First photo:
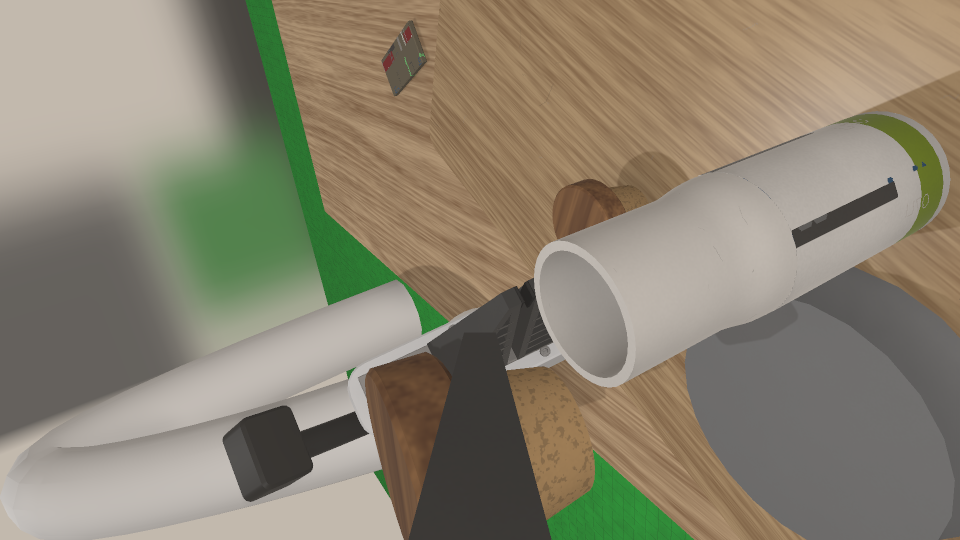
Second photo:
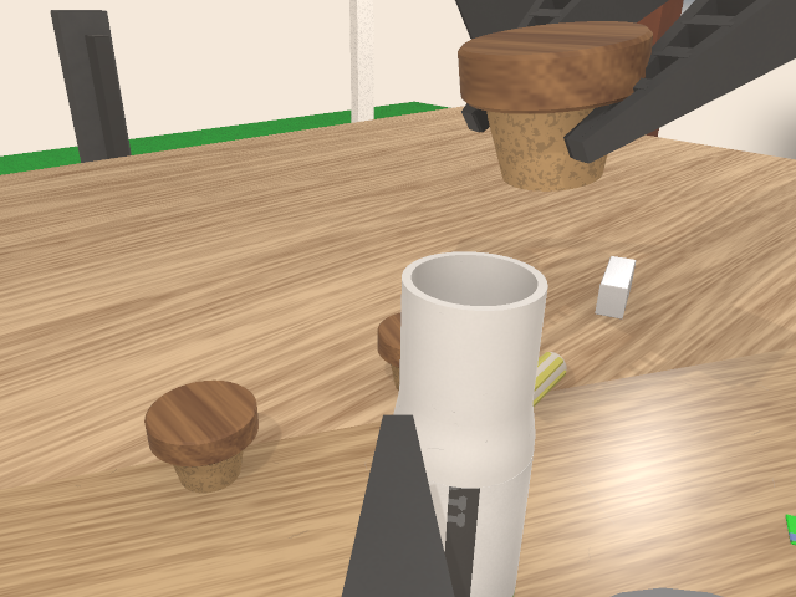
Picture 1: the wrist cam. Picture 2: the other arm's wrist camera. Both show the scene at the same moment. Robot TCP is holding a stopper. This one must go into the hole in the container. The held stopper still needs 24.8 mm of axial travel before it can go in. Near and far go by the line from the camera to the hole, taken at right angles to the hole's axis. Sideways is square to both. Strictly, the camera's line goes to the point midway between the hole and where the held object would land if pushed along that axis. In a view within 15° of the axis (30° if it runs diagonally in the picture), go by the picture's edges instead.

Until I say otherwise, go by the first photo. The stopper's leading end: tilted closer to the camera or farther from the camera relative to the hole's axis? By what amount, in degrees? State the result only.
Closer, 4 degrees

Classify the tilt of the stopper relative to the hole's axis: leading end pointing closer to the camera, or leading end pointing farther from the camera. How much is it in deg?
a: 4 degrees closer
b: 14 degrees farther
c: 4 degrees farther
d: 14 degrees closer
a

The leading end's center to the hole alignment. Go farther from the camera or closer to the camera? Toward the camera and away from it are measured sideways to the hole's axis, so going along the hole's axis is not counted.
Farther

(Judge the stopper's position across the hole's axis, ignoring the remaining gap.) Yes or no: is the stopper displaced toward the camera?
Yes

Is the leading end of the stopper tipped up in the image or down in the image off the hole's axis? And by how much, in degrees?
Down, 8 degrees

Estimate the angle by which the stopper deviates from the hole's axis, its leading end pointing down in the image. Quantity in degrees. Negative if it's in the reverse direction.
8

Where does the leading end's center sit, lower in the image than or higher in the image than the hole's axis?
Lower

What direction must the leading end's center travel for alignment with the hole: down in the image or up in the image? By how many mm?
Up, 20 mm

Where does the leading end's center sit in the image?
(560, 428)

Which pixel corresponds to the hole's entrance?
(580, 314)

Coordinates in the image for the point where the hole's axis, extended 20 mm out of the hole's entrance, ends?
(512, 346)

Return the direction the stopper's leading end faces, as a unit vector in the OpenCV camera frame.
[0.92, -0.24, 0.31]

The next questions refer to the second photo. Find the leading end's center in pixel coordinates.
(551, 173)

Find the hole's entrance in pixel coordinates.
(473, 278)

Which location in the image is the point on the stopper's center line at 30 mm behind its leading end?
(551, 53)

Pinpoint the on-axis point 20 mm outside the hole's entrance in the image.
(479, 204)

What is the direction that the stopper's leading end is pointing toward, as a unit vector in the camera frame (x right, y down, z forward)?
[0.12, 0.86, 0.49]

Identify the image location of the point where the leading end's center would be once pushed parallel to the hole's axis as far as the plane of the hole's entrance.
(541, 260)

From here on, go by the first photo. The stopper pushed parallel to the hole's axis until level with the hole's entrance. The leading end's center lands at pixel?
(651, 378)
